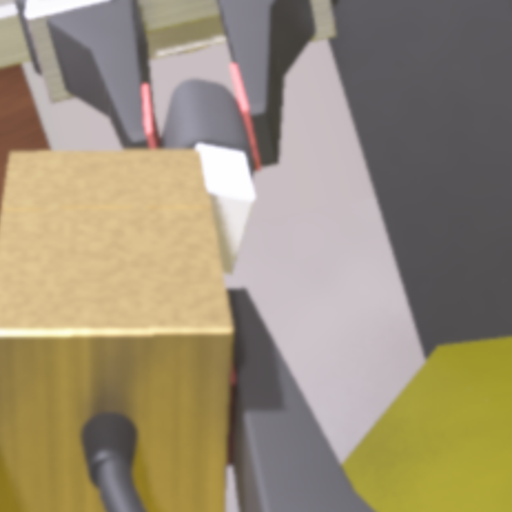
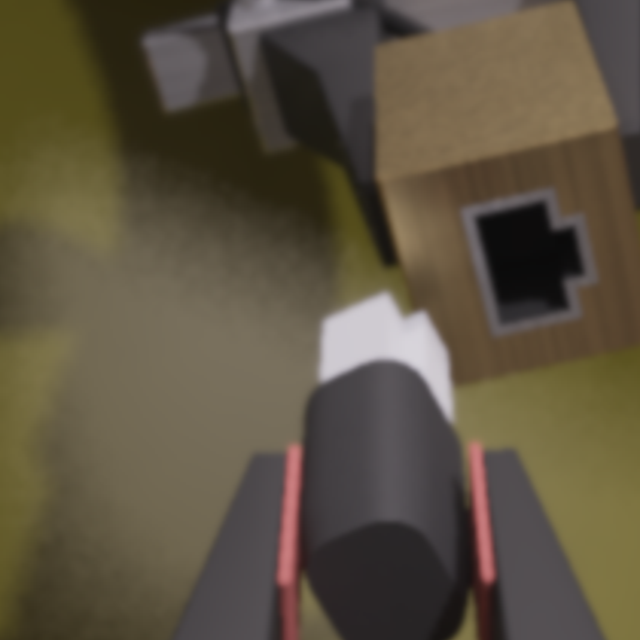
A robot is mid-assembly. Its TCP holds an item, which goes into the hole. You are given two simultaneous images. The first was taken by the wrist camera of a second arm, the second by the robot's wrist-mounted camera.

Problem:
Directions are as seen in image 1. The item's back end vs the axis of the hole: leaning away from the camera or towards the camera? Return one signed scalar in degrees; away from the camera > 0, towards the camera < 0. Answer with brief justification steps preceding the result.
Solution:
Tip at (219, 233)
30 mm back along its center line: (202, 142)
If it were straight, that would be at (202, 142)
The difference has a component of 0.0 px towards the camera
At about 6.0 px/mm, that's 0.0 / 6.0 = 0.0 mm
Its back end leans asin(0.0 / 30) = 0° that way
Answer: 0
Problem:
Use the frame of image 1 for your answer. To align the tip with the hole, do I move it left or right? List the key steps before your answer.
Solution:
Tip at (219, 233), hole at (106, 235)
Gap along the axis ≈ 6.3 mm
Pushed straight in, it lands at (223, 256)
Its miss has a component of 113.8 px right
Scale that way ≈ 7.87 px/mm
Offset = 113.8 / 7.87 = 14.5 mm
Answer: Left
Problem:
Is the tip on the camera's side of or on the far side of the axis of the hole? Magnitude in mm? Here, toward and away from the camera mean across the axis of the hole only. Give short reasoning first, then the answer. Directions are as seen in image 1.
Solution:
Image 1: tip at (219, 233), hole at (106, 235)
Image 2: tip at (383, 354), hole at (522, 263)
Let g be the gap along the axis, d the offset away from image 1's camera, and s the offset to the right in image 1
s ≈ 14.4 mm
In image 1 it looks 0.1 mm out along the axis: 0.46 g - 0.88 d + 0.08 s = 0.1
In image 2 it looks 6.1 mm out along the axis: 0.41 g + 0.91 d - 0.05 s = 6.1
Solving: g = 6.5 mm, d = 4.6 mm
Answer: Far side, 4.6 mm
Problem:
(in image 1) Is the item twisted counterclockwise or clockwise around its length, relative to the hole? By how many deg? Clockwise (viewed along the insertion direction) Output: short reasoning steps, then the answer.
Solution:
Across its tip, its midline runs from (186, 227) to (251, 239)
Matched to the hole, that would run from (185, 233) to (252, 233)
So it's rolled about 13° counterclockwise
Answer: Counterclockwise, 13°
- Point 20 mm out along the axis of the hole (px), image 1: (105, 169)
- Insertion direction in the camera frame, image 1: [0.01, 0.45, -0.89]
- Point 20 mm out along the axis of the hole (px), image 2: (539, 356)
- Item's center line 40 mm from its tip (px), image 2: (386, 593)
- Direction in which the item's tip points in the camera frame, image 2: [-0.04, -0.46, 0.89]
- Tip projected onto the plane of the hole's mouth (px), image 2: (382, 325)
